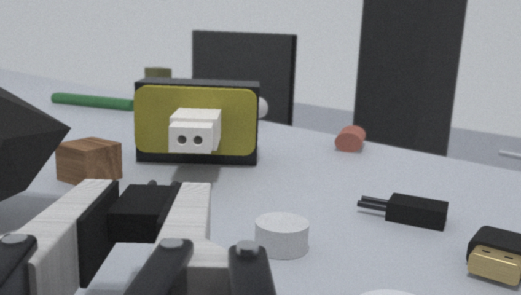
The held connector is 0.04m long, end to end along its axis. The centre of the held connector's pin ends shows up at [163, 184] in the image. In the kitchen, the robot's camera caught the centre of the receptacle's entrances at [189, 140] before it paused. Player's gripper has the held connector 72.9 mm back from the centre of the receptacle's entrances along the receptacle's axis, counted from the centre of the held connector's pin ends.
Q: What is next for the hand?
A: It's lined up and straight, so push it straight in.
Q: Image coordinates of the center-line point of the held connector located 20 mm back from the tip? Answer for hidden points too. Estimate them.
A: [152, 203]
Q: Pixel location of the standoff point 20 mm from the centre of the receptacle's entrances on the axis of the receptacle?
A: [184, 149]
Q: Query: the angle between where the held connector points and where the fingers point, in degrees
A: 0
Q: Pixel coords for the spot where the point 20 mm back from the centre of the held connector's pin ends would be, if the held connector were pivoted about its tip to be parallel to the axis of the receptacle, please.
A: [152, 203]
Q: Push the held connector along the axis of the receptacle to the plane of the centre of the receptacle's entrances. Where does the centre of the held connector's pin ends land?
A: [189, 140]
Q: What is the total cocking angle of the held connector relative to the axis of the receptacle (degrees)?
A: 0
